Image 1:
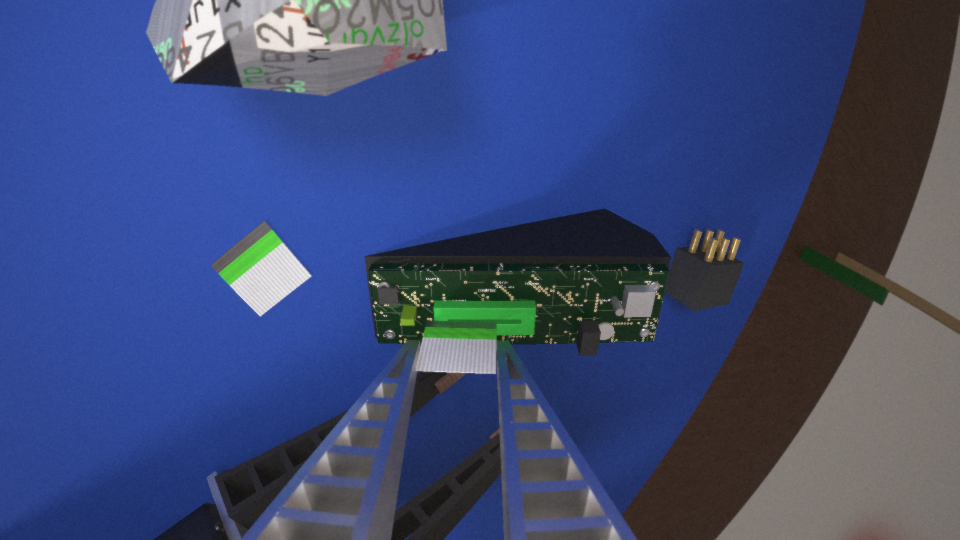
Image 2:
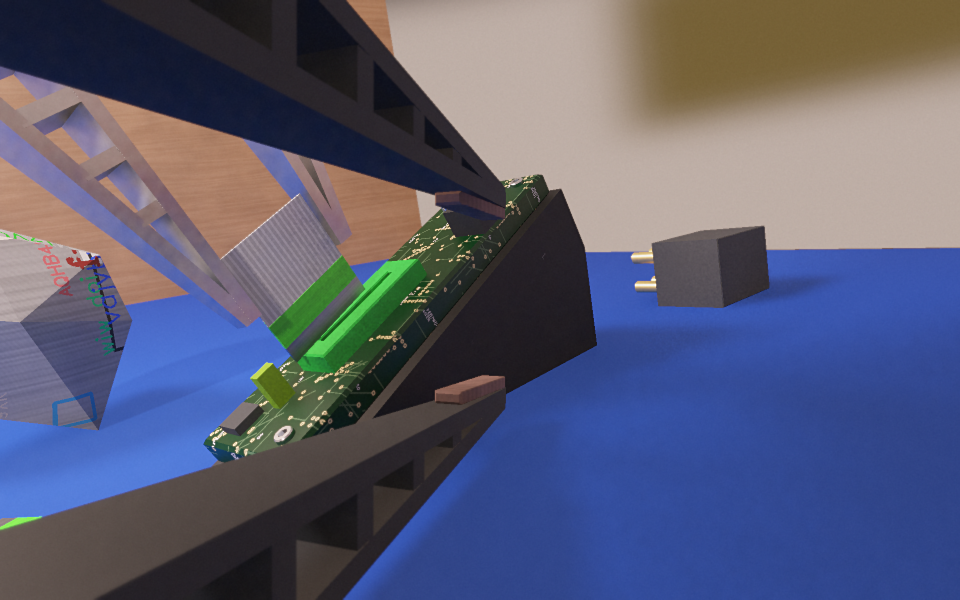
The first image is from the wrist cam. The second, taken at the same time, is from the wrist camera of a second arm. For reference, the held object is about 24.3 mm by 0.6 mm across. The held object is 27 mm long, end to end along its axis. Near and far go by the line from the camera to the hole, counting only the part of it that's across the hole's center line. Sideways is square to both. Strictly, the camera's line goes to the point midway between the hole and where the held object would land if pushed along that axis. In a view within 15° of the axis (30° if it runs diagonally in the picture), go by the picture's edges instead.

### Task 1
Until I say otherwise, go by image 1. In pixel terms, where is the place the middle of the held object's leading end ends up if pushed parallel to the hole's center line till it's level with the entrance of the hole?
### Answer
(461, 321)
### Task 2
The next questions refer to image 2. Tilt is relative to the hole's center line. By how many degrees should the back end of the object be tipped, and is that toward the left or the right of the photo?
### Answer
2°, toward the right.
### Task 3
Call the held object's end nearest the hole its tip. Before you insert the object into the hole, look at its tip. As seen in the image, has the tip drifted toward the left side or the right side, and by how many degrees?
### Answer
The right side, 2 degrees
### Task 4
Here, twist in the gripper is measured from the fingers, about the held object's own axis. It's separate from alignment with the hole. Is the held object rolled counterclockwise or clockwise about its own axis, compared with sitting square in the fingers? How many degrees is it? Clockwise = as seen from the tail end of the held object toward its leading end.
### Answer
0 degrees
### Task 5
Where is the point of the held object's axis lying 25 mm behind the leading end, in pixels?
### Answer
(264, 233)
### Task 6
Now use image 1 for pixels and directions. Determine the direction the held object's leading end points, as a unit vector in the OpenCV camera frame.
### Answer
[0.04, -0.47, 0.88]
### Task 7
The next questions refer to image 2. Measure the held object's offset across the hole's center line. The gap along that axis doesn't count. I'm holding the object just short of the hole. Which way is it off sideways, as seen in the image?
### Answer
Left.
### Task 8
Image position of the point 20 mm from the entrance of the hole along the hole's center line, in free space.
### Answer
(311, 231)
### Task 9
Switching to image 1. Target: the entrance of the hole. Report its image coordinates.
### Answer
(484, 322)
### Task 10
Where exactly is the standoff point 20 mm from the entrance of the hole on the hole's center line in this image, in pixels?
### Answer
(485, 358)
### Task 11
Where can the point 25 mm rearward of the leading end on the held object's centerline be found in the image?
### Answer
(455, 368)
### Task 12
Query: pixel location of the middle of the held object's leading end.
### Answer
(461, 322)
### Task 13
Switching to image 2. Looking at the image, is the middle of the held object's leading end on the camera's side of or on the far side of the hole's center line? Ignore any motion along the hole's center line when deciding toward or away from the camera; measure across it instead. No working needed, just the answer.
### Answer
Camera's side
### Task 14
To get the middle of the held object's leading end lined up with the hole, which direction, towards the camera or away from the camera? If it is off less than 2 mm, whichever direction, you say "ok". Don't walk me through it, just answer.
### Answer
Away
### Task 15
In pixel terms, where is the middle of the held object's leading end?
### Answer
(332, 323)
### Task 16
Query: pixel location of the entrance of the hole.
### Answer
(357, 303)
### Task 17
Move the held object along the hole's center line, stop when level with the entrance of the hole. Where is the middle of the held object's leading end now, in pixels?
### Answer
(333, 325)
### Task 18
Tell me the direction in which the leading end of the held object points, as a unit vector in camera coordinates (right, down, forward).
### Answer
[0.43, 0.76, 0.48]
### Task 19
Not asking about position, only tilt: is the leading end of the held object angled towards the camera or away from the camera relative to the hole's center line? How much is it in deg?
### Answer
Away, 1 degree
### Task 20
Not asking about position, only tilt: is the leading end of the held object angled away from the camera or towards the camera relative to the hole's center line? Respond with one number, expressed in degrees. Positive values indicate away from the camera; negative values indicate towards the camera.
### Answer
1
